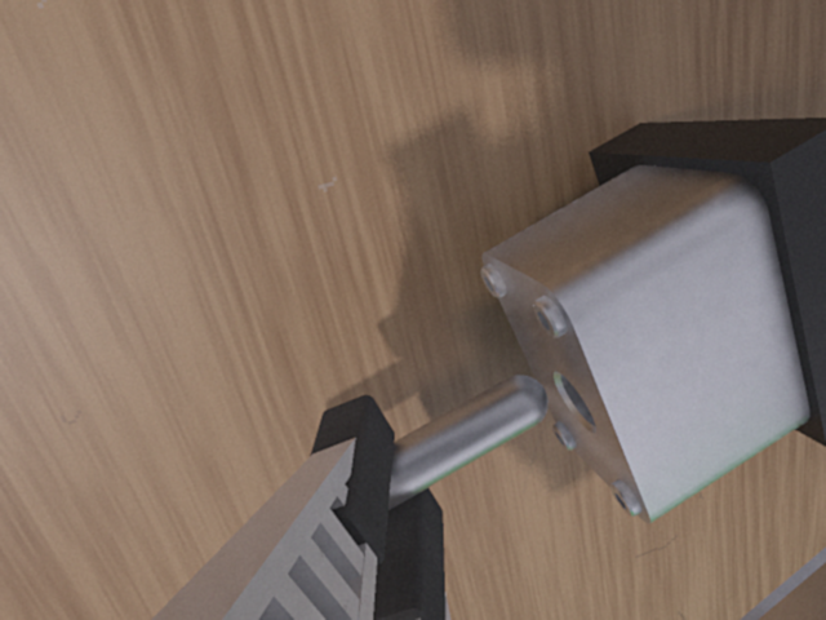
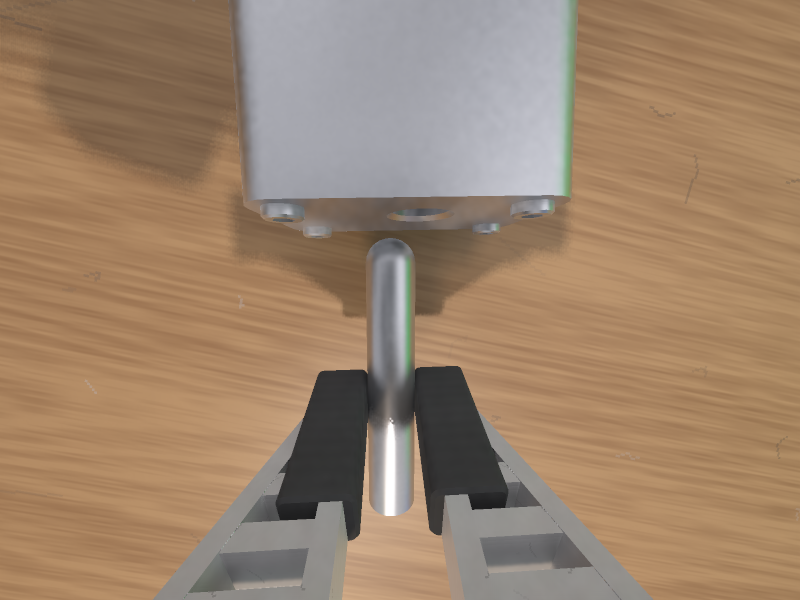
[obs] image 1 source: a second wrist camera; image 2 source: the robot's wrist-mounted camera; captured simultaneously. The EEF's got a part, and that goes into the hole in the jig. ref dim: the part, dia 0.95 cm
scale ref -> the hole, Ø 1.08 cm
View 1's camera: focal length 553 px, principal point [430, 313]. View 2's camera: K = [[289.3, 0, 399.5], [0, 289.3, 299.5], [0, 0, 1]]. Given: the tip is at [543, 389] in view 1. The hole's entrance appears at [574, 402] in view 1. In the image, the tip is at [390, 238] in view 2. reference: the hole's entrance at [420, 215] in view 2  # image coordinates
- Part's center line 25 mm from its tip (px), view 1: [417, 460]
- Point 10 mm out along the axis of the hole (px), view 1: [527, 431]
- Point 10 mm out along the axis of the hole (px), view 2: [421, 269]
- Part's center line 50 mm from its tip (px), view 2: [391, 481]
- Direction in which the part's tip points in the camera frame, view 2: [0.00, -0.99, -0.12]
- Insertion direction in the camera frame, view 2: [-0.02, -0.99, -0.10]
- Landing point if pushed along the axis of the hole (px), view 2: [389, 216]
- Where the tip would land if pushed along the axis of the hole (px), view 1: [563, 377]
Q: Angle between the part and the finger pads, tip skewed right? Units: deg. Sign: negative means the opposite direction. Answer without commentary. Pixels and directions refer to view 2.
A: 1
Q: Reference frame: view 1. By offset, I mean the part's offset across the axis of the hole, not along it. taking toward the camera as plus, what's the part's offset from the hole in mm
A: +3.3 mm
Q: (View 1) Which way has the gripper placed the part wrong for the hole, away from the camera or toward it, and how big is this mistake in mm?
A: Toward the camera, 3.3 mm.
